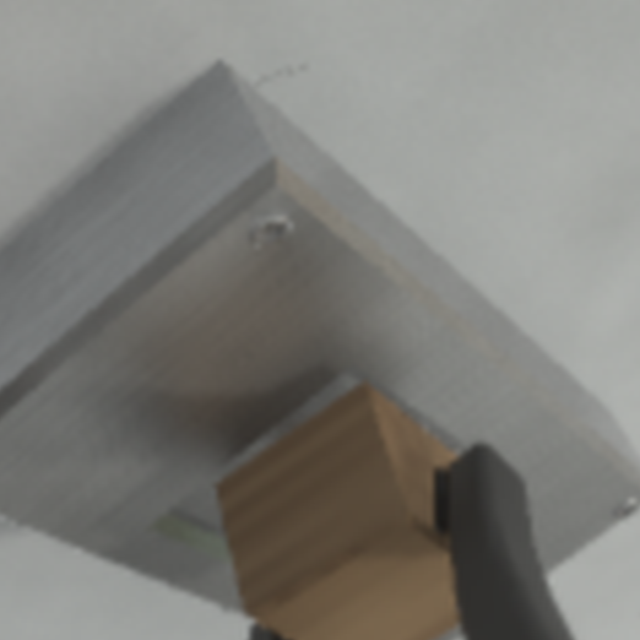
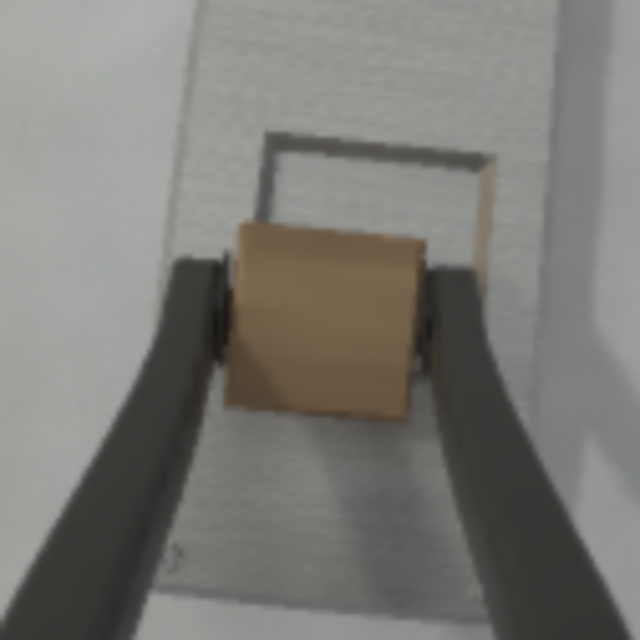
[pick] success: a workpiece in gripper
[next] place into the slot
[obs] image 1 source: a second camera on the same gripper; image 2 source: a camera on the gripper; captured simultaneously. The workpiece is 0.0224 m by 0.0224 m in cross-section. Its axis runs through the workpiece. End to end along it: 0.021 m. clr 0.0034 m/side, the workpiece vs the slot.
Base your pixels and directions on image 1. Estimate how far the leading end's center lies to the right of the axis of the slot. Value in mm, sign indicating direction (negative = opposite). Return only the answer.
3.5
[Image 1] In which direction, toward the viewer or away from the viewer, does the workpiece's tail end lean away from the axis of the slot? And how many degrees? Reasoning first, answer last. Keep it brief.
If it were straight, the workpiece would be seen about 57° from end-on
It's seen about 50° from end-on
Its tail end leans 57 - 50 = 7° toward the viewer, so its leading end points away from the viewer
Answer: toward, 7°
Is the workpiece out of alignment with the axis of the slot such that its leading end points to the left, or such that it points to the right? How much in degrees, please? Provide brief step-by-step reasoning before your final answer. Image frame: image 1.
Leading end at (342, 468)
20 mm back along its center line: (383, 600)
If it were straight, that would be at (410, 601)
The difference has a component of 24.0 px to the left
At about 8.87 px/mm, that's 24.0 / 8.87 = 2.7 mm
Its tail end leans asin(2.7 / 20) = 8° that way, so its leading end points to the right
Answer: right, 8°
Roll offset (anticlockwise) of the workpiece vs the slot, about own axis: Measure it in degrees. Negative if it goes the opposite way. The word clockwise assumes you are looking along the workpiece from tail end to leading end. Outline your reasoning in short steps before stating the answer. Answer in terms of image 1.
Across its leading end, its midline runs from (277, 513) to (410, 423)
Matched to the slot, that would run from (276, 512) to (411, 423)
So it's rolled about 1° anticlockwise
Answer: 1
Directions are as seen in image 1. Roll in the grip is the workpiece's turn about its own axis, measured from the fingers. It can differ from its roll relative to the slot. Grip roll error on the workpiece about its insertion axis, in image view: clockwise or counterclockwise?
clockwise
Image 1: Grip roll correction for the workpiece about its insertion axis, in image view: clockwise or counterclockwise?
counterclockwise
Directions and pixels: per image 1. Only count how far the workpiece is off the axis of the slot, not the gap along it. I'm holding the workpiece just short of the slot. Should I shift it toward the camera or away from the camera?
I should shift it away from the camera.
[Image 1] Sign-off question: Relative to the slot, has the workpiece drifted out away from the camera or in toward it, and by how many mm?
In toward the camera, 10.5 mm
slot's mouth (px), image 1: (321, 489)
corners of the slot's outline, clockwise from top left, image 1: (169, 522), (349, 381), (462, 458), (297, 581)
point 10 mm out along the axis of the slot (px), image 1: (351, 550)
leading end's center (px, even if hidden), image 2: (314, 311)
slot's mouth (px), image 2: (370, 258)
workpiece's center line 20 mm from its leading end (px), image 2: (324, 323)
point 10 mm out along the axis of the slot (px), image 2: (372, 248)
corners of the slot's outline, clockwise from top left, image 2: (277, 145), (482, 167), (465, 373), (254, 352)
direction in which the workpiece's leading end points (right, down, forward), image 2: [-0.13, 0.06, 0.99]
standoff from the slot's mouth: 5.3 mm
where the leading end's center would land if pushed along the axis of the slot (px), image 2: (314, 315)
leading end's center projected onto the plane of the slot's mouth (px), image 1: (326, 436)
